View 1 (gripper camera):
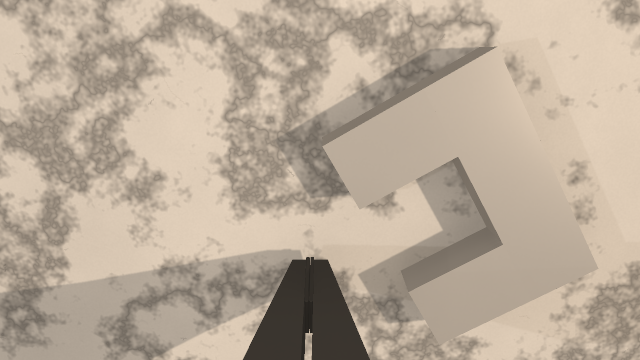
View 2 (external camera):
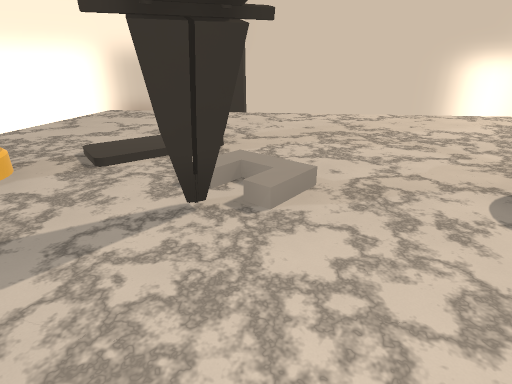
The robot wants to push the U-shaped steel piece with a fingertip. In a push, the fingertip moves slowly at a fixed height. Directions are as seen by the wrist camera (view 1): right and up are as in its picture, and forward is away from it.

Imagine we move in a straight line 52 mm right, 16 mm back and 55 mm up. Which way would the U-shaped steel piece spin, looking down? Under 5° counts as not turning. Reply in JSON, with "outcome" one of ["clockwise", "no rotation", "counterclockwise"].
{"outcome": "clockwise"}

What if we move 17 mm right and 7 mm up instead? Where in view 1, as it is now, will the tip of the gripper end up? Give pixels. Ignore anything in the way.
(357, 252)

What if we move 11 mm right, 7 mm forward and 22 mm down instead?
(340, 327)

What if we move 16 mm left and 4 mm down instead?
(264, 283)
